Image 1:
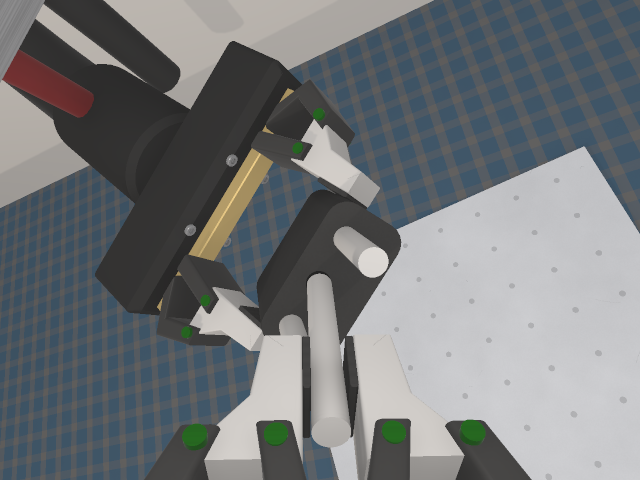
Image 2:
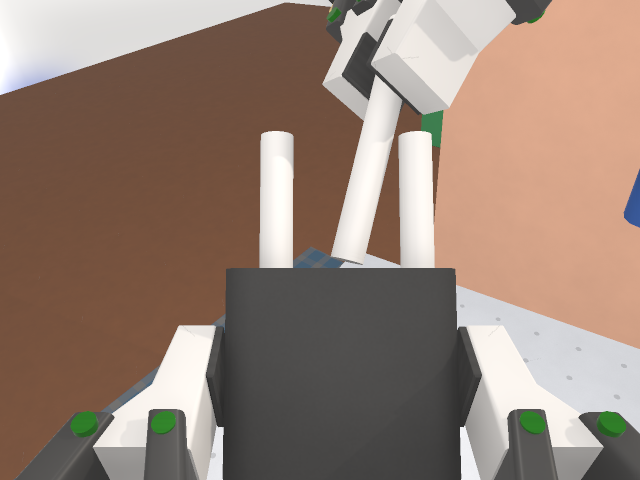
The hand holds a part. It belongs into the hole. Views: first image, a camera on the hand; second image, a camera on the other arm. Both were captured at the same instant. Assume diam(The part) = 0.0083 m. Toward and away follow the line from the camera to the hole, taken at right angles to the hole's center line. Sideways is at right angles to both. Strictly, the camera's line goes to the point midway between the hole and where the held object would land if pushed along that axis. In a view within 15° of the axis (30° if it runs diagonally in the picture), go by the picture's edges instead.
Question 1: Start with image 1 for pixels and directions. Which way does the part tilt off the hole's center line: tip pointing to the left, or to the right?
Right

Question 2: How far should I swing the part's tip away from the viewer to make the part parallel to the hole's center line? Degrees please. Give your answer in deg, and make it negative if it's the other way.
+7
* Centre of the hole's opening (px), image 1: [318, 283]
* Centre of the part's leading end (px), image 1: [319, 284]
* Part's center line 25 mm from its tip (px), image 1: [322, 326]
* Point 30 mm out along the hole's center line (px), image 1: [335, 312]
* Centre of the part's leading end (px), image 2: [346, 260]
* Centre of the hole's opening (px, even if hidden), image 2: [346, 269]
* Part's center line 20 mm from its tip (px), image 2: [365, 184]
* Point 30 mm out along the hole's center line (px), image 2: [346, 151]
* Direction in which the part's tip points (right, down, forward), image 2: [-0.24, 0.96, -0.10]
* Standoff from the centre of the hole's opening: 2.1 mm
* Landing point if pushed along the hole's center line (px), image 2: [346, 269]
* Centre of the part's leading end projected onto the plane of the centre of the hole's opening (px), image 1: [318, 283]

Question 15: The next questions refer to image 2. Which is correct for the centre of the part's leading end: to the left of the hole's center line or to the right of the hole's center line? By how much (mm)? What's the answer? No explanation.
0.0 mm

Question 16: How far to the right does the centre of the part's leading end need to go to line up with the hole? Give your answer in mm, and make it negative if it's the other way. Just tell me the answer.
0.0

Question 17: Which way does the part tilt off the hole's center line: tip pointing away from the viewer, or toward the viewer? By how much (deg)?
Toward, 2°

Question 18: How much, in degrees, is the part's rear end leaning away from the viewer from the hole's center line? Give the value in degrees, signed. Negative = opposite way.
+2

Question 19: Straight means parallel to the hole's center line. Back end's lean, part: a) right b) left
a

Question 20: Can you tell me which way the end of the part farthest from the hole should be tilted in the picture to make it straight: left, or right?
Left
